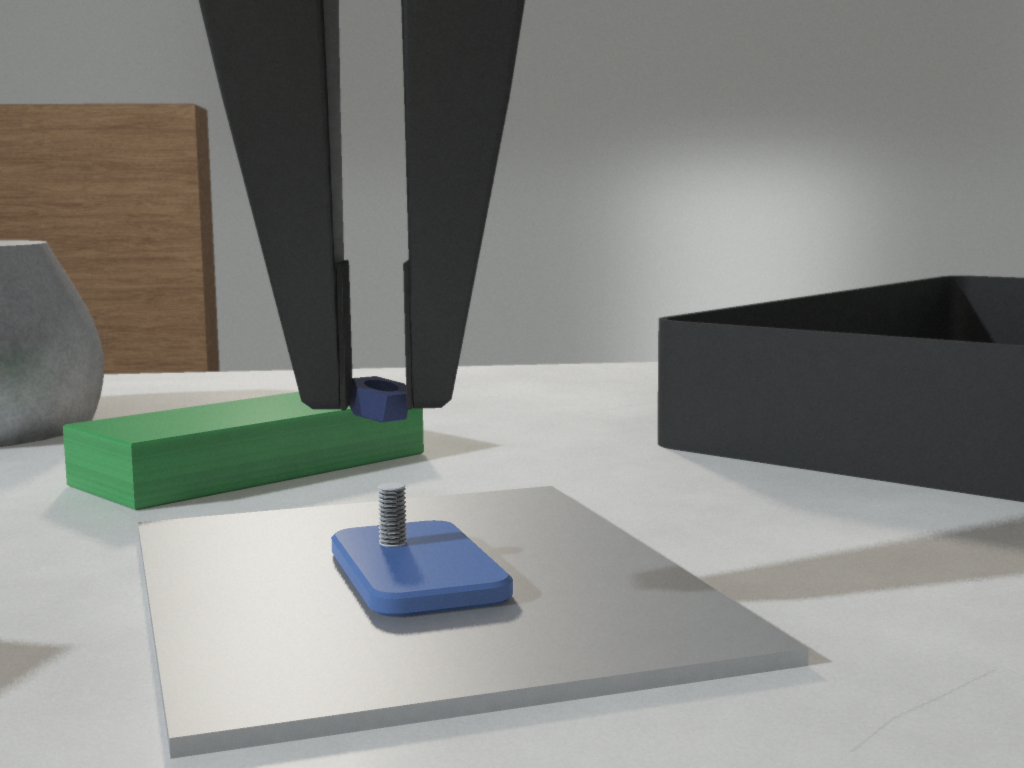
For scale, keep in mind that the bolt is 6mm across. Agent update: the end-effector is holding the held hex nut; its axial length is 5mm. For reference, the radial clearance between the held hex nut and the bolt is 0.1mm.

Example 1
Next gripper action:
Tilt the held hex nut's top 10.9° to the left and 8.2° away from the viewer, pivoting on its leading end. Shift the held hex nut 2 mm to the right and 37 mm away from the viewer. Then slide it straight on.
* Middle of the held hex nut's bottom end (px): (376, 412)
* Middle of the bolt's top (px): (391, 485)
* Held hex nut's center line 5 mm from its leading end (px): (381, 386)
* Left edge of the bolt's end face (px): (377, 485)
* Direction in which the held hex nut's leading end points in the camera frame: [-0.19, 0.94, 0.27]
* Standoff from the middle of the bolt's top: 22 mm
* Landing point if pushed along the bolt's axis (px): (380, 532)
